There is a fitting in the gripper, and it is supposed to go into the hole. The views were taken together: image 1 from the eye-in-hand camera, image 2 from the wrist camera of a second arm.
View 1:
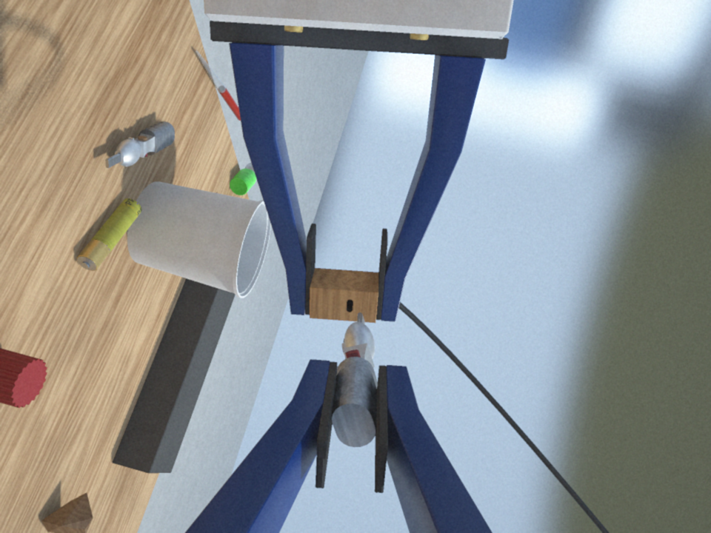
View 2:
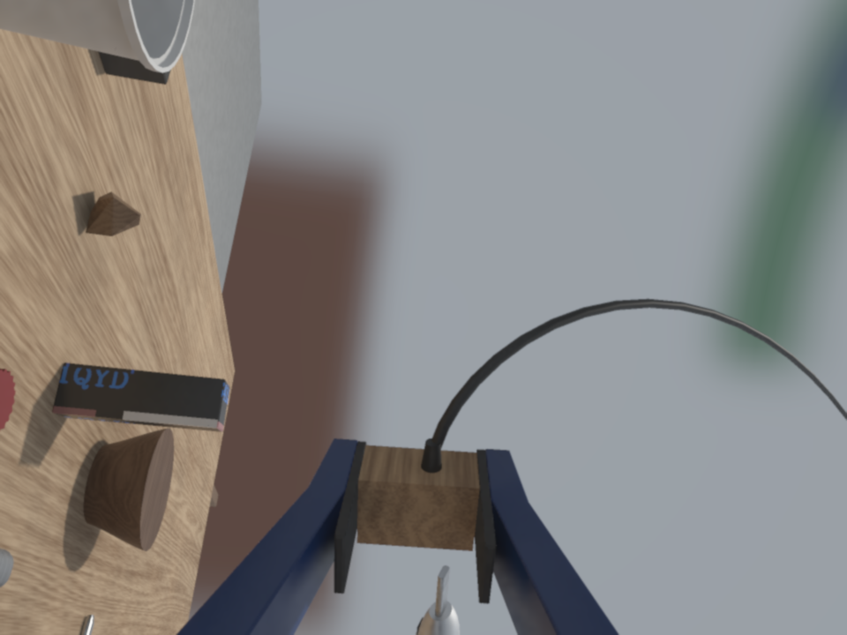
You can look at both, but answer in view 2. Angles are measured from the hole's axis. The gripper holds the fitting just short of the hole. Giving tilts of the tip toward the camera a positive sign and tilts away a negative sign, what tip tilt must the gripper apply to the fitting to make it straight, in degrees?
+5°
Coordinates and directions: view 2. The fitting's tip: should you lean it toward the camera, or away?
toward
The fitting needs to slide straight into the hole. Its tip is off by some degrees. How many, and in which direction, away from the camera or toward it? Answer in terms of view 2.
5 degrees, away from the camera.
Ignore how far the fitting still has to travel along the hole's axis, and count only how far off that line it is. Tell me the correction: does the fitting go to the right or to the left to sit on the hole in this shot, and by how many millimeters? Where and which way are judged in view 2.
To the left, 5 millimeters
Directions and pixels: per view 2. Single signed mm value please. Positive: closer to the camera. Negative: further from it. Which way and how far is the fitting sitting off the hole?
1
